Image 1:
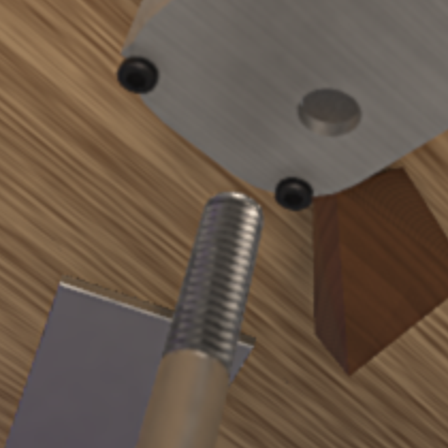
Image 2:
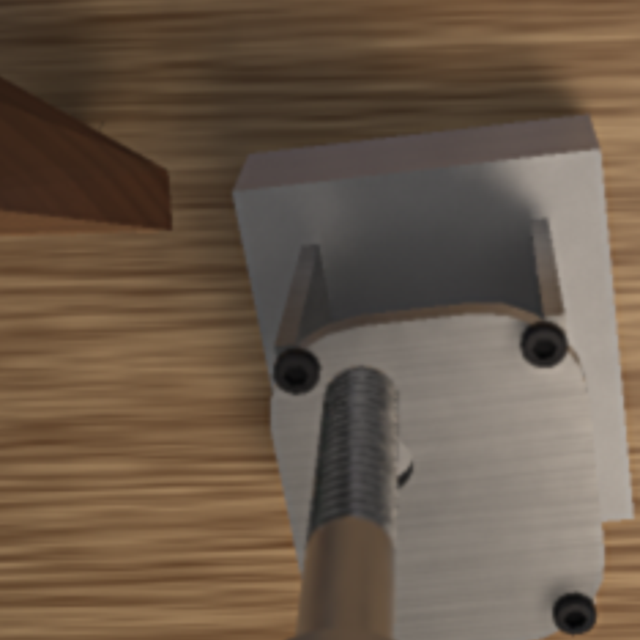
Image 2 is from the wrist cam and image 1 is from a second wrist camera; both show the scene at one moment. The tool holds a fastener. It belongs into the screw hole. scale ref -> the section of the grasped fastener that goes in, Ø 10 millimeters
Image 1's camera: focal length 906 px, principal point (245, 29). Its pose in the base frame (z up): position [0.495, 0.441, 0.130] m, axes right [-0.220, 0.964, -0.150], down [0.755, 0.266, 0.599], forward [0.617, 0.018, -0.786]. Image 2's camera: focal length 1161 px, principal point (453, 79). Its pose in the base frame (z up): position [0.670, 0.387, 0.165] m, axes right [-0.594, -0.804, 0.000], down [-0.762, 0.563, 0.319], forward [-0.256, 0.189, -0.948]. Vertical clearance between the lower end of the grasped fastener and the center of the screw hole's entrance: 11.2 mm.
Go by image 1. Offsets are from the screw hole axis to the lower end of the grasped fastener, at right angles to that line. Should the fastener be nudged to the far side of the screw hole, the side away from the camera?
No
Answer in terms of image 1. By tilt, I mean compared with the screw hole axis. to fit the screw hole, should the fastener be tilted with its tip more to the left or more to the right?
left
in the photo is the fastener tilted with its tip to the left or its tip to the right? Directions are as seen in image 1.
right
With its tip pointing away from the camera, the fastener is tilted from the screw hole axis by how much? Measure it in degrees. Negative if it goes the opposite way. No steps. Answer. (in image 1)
1
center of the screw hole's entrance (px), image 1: (329, 113)
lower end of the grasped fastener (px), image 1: (234, 212)
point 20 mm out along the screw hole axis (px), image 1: (318, 207)
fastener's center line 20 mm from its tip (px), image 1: (208, 315)
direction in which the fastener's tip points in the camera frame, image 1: [0.17, -0.58, 0.80]
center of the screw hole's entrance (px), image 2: (378, 464)
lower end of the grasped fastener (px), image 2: (361, 396)
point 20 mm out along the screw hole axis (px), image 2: (368, 562)
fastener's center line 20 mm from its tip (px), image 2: (354, 497)
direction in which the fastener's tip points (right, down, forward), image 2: [-0.04, -0.32, 0.95]
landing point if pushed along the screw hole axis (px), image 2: (367, 350)
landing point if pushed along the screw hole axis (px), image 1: (245, 162)
